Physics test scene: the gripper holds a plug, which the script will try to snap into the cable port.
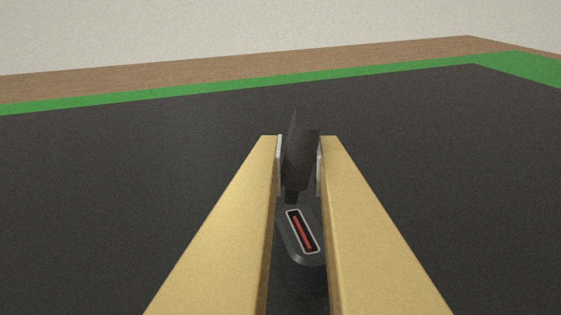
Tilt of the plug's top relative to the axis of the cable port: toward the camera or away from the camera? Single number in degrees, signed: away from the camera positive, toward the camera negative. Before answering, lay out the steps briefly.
Bottom at (290,186)
30 mm back along its center line: (307,117)
If it were straight, that would be at (290,117)
The difference has a component of 1.6 px away from the camera
At about 1.02 px/mm, that's 1.6 / 1.02 = 1.6 mm
Its top leans asin(1.6 / 30) = 3° that way, so its bottom points toward the camera
=> 3
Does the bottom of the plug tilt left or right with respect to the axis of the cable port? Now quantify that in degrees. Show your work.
Bottom at (290,186)
30 mm back along its center line: (307,117)
If it were straight, that would be at (290,117)
The difference has a component of 17.3 px right
At about 2.73 px/mm, that's 17.3 / 2.73 = 6.3 mm
Its top leans asin(6.3 / 30) = 12° that way, so its bottom points left
=> Left, 12°
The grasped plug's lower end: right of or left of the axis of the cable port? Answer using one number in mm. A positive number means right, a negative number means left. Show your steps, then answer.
Bottom at (290,186), cable port at (301,229)
Gap along the axis ≈ 21.6 mm
Pushed straight in, it lands at (290,228)
Its miss has a component of 10.9 px left
Scale that way ≈ 2.33 px/mm
Offset = 10.9 / 2.33 = 4.7 mm
=> -4.7
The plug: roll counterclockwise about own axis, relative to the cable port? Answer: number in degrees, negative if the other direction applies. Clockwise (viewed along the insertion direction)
-18
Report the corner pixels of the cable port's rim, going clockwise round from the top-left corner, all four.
(286,211), (297,209), (319,250), (306,253)
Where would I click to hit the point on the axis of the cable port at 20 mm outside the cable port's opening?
(302,190)
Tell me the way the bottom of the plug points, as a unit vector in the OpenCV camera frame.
[-0.20, 0.89, 0.42]
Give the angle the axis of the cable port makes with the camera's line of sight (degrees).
50°
